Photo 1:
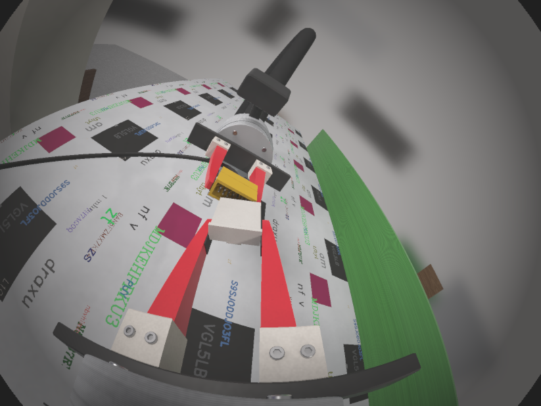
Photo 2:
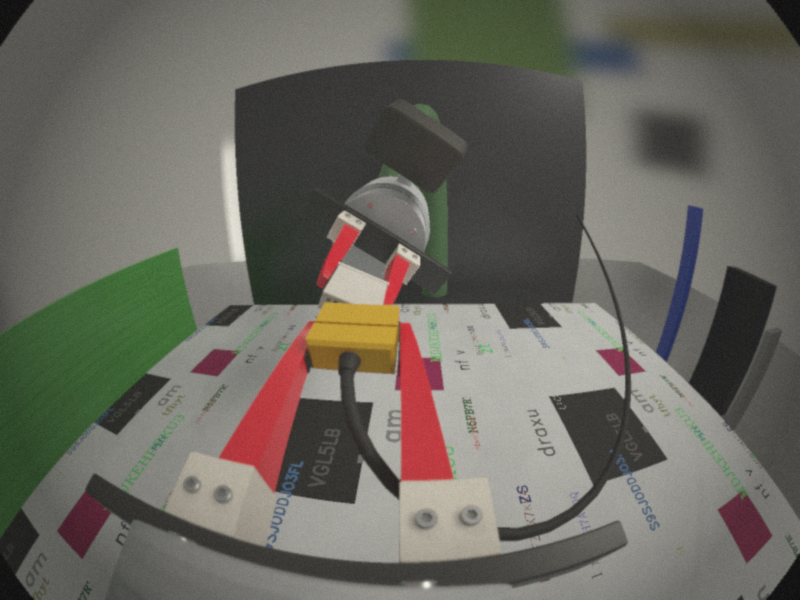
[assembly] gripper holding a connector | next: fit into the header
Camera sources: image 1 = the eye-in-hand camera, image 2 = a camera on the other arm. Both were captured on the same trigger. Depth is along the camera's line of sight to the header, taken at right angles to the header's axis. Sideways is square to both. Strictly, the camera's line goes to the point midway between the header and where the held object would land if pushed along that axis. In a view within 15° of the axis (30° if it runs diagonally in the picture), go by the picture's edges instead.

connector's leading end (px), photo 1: (240, 206)
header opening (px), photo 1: (232, 197)
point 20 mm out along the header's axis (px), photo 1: (226, 215)
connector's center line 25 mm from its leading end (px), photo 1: (235, 231)
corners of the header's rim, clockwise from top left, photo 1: (217, 182), (252, 201), (245, 212), (211, 193)
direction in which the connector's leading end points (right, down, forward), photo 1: [-0.03, -0.48, 0.88]
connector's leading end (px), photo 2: (348, 311)
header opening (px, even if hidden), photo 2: (362, 318)
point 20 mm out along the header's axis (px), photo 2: (369, 293)
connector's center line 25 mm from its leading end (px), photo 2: (359, 283)
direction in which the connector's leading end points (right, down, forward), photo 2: [-0.05, 0.49, -0.87]
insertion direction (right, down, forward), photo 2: [-0.05, 0.49, -0.87]
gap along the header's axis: 4.3 mm
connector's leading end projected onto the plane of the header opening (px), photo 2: (346, 317)
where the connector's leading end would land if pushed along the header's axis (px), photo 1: (240, 202)
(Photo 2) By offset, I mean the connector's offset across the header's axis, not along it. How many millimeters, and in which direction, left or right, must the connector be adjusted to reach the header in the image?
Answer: 5.8 mm, right
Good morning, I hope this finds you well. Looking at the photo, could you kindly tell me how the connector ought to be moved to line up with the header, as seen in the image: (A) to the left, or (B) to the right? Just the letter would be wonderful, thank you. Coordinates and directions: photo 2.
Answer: B
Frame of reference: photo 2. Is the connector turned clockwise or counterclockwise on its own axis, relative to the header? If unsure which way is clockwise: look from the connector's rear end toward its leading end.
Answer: counterclockwise
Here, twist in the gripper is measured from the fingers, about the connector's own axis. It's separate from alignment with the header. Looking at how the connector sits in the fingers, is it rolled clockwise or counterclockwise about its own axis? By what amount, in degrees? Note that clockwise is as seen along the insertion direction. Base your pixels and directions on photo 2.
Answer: clockwise, 8 degrees
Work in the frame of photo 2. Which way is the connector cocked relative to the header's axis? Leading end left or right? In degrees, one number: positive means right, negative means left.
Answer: 0
